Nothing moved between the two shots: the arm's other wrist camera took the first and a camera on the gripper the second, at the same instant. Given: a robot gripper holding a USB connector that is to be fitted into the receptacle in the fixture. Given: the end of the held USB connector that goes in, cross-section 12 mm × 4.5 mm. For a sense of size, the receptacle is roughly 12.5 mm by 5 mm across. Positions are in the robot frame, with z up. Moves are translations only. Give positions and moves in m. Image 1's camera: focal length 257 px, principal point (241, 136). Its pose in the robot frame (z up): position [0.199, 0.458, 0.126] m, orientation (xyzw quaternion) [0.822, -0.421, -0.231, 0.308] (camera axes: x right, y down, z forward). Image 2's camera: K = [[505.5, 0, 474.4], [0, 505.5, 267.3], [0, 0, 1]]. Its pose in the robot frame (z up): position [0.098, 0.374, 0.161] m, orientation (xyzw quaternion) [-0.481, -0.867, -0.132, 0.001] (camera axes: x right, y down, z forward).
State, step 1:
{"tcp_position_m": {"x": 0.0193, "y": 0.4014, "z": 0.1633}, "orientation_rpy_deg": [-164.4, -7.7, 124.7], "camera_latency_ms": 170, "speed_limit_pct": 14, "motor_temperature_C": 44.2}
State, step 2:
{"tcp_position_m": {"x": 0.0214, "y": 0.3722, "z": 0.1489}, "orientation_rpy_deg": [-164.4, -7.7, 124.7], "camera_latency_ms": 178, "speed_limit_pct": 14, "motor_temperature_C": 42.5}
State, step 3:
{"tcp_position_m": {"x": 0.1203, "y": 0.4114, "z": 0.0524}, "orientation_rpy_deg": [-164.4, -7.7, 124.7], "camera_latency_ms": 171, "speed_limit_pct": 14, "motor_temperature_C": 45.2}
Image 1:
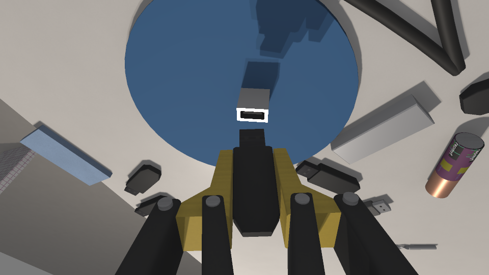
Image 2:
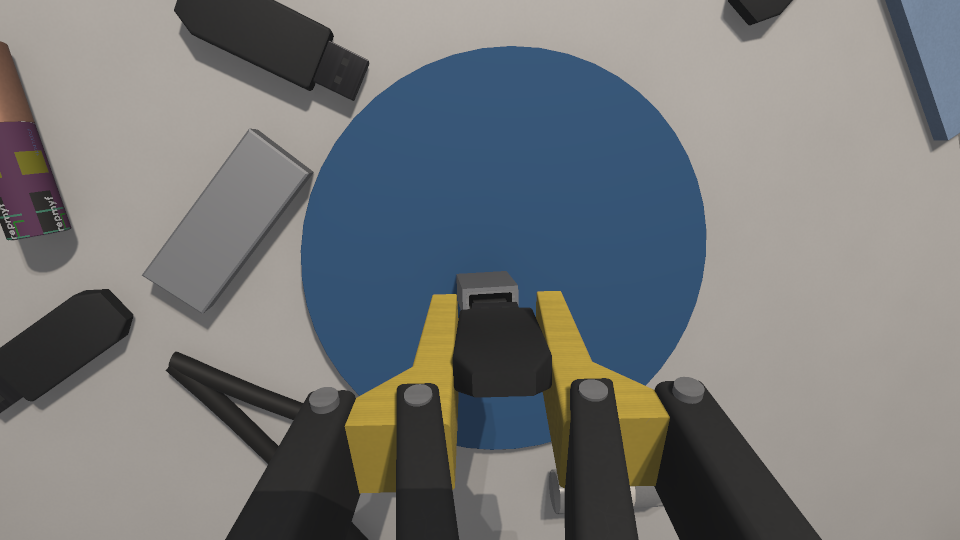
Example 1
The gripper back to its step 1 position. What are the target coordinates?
{"x": 0.0193, "y": 0.4014, "z": 0.1633}
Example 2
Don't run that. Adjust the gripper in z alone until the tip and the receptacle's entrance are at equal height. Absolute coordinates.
{"x": 0.1203, "y": 0.4114, "z": 0.0411}
